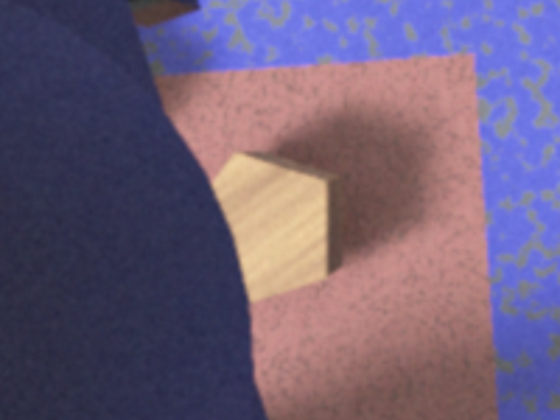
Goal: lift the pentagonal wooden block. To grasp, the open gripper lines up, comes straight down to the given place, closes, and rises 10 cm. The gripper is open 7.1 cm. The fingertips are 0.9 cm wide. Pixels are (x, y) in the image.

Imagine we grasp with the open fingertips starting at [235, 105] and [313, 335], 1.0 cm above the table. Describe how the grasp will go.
It's held firmly, and lifts cleanly.
